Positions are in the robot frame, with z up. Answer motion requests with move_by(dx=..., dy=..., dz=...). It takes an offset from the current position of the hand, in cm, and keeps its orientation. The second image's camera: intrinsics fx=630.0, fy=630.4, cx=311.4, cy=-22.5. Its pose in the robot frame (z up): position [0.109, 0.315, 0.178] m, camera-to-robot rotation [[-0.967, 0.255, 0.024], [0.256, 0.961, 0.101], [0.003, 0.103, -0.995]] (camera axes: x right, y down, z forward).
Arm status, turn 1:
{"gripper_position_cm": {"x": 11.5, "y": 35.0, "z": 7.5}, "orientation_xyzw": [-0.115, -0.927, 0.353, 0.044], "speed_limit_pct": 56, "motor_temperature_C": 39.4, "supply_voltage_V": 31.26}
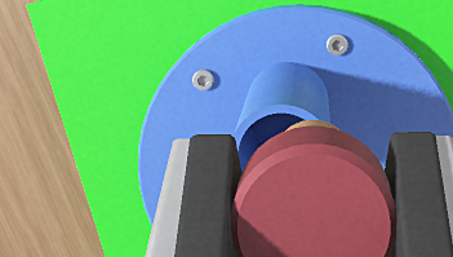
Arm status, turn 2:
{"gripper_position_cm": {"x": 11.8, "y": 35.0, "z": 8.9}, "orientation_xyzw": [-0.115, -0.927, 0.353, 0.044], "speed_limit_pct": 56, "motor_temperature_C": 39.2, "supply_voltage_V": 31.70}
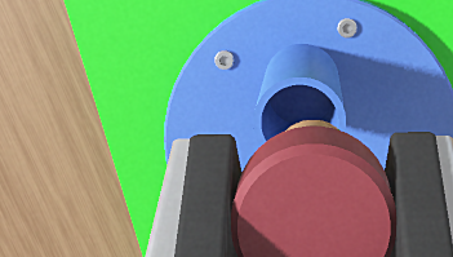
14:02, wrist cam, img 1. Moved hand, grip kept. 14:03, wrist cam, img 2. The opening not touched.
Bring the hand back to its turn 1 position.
move_by(dx=-0.3, dy=0.0, dz=-1.4)
